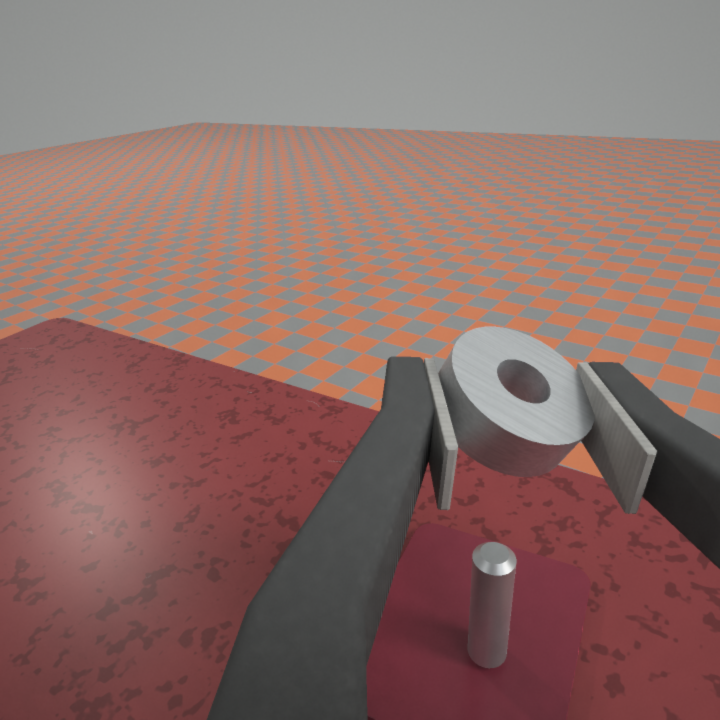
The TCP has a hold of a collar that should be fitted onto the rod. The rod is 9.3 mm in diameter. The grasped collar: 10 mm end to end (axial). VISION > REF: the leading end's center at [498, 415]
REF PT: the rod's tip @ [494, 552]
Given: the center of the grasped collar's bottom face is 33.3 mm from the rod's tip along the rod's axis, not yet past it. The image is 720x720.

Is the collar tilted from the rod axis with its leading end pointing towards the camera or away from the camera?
Away
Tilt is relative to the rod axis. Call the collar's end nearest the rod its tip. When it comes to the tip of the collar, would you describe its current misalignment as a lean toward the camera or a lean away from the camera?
Away
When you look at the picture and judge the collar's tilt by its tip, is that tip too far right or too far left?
The tip is too far left.
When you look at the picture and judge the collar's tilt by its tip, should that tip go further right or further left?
The tip should go further right.
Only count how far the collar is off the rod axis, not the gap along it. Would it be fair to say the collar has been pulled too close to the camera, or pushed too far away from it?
pushed
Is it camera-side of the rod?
No.
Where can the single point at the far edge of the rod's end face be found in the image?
[495, 542]
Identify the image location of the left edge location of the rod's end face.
[480, 550]
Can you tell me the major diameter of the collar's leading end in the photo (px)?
149
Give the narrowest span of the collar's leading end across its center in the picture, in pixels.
95
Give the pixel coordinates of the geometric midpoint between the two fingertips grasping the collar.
[501, 387]
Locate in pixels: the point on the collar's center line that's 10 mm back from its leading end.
[523, 381]
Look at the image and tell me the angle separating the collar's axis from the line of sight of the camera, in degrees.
49.4
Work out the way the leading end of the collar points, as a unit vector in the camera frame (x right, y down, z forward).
[-0.29, 0.68, 0.68]
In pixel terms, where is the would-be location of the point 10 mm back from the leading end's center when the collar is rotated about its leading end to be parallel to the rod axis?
[501, 369]
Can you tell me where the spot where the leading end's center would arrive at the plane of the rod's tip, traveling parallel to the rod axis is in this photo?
[489, 541]
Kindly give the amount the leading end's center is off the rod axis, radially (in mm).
3.4
